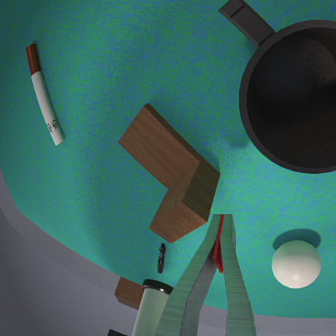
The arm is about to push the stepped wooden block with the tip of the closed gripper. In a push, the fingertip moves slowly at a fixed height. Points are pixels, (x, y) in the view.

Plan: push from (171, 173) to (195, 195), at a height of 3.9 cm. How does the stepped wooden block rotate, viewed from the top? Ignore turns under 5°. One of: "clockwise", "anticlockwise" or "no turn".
clockwise
